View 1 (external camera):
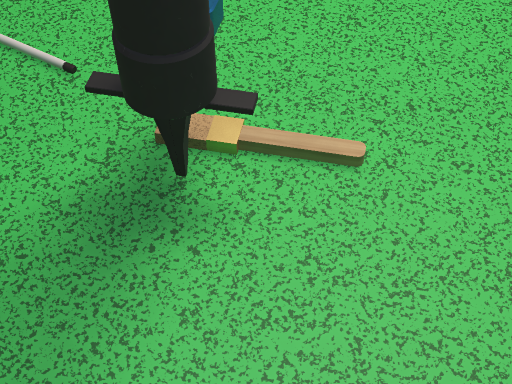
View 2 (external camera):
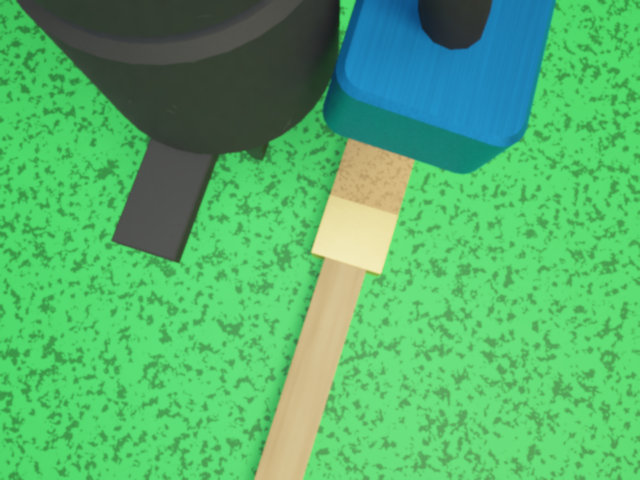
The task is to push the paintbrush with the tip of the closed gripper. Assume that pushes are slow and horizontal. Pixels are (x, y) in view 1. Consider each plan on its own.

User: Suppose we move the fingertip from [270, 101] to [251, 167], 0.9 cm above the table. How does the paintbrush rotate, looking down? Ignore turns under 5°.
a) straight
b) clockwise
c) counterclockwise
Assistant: b

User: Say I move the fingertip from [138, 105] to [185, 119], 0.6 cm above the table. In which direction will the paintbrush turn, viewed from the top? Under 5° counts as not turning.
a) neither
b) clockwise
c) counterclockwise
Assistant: a

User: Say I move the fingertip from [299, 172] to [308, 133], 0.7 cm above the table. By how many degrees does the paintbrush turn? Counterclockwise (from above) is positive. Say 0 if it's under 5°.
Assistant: 16
